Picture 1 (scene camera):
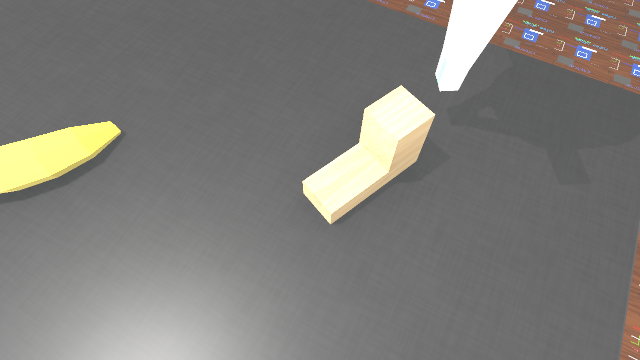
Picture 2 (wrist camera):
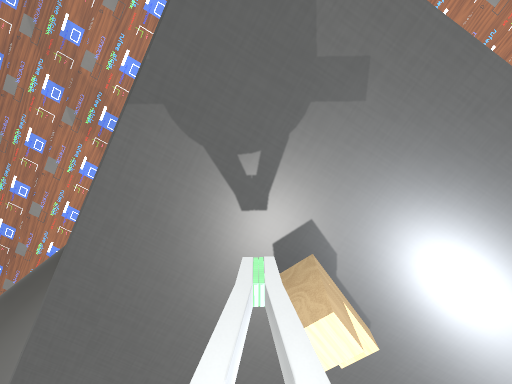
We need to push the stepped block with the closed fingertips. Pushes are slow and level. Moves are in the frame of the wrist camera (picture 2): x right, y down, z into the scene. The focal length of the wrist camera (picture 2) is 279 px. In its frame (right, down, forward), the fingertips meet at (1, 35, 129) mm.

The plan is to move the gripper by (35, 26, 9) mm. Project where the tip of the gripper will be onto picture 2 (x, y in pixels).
(329, 315)

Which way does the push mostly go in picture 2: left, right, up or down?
right

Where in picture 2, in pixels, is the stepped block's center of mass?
(323, 315)

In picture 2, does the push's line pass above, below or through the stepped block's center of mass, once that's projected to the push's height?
Above it

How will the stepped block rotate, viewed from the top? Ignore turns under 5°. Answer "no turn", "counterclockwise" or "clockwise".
clockwise

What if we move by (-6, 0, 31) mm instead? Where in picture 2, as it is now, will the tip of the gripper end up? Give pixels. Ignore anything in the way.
(247, 252)

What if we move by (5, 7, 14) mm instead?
(268, 273)

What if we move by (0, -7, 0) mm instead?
(259, 253)
